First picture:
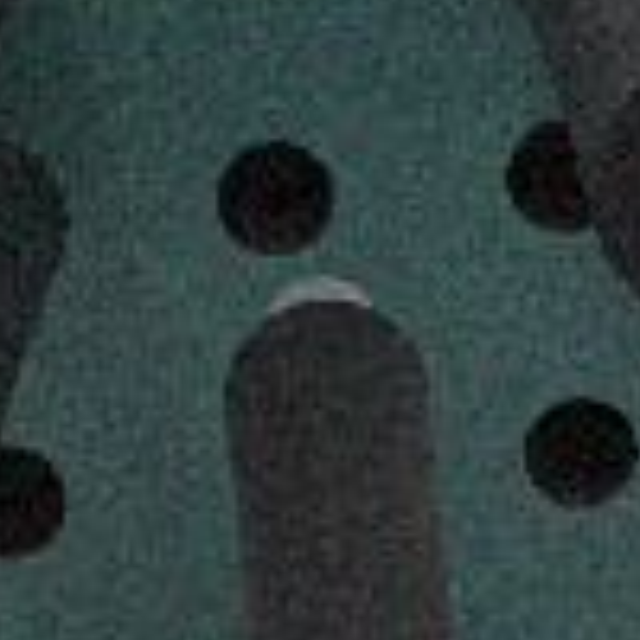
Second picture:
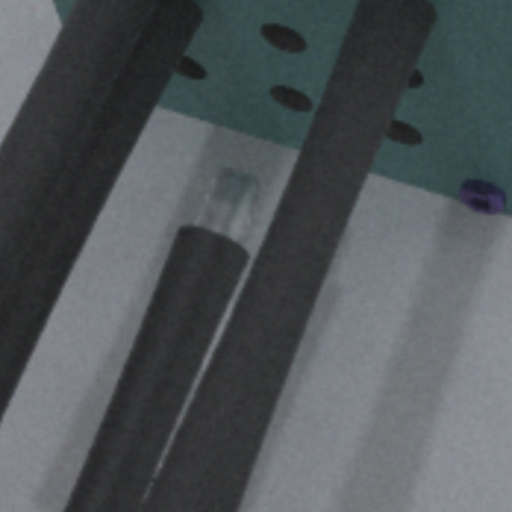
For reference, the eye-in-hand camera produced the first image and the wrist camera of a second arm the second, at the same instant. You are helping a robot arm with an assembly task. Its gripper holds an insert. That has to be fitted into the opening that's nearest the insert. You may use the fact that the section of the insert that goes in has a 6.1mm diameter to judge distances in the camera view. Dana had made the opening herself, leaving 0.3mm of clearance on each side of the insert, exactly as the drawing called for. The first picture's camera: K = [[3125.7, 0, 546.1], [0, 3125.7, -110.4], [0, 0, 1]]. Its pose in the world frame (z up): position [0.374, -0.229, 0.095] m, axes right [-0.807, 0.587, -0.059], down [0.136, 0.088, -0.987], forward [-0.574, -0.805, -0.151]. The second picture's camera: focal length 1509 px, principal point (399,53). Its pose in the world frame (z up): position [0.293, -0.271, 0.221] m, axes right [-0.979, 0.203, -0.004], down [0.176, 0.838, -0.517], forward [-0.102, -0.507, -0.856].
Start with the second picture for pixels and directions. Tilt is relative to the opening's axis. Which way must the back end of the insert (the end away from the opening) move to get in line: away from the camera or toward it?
Toward it
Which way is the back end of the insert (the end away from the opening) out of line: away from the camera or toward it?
Away from the camera
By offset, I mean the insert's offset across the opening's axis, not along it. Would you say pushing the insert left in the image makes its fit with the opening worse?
No
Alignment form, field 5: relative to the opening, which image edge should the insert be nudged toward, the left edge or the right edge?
Left edge
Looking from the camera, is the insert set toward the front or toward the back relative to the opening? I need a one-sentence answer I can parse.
It is set toward the back.
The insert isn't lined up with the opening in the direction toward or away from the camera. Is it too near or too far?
Too far
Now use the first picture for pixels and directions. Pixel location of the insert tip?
(320,334)
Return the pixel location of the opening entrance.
(275,199)
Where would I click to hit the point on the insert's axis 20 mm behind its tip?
(335,482)
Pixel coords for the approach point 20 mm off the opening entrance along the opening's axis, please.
(277,297)
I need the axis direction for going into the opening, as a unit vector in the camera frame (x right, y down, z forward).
[-0.09, -0.15, 0.99]
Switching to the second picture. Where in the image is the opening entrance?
(283,38)
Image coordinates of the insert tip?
(240,179)
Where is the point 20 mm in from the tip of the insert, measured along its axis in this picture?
(179,324)
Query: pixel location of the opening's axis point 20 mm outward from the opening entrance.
(224,166)
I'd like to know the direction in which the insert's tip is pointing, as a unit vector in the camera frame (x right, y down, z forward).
[0.32, -0.83, 0.46]
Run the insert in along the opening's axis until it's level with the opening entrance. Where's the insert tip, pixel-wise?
(298,50)
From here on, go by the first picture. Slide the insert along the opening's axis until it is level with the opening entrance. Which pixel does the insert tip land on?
(314,232)
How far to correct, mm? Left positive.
2.1 mm
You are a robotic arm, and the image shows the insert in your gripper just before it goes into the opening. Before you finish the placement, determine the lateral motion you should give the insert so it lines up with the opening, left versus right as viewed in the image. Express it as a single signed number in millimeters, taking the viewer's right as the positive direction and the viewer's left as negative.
-2.1 mm
